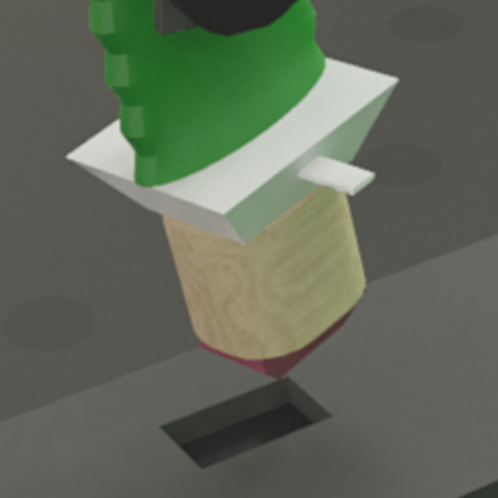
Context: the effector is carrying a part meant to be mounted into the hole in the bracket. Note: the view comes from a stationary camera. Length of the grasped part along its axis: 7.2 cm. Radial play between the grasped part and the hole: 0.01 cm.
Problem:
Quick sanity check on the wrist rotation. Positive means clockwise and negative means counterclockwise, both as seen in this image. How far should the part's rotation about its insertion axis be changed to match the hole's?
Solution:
17°

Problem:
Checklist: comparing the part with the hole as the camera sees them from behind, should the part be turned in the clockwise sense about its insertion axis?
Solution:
Yes

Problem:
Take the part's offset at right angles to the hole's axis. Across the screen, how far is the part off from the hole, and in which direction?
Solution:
7.4 mm to the right

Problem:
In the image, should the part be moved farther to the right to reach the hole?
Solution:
No

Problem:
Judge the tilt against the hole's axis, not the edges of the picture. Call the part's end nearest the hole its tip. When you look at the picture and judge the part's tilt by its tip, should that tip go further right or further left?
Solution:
The tip should go further left.

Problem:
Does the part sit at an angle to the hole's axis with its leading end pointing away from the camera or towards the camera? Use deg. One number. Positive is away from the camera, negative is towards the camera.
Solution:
+4

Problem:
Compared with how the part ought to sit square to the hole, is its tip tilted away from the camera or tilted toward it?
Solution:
Away from the camera

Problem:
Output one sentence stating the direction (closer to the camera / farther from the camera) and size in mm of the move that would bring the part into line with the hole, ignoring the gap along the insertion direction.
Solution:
Move it 3.3 mm closer to the camera.
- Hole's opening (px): [246, 421]
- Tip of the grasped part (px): [290, 343]
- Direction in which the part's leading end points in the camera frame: [0.19, 0.80, 0.57]
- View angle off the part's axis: 54°
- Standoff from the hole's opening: 10.2 mm
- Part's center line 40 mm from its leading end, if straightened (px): [265, 90]
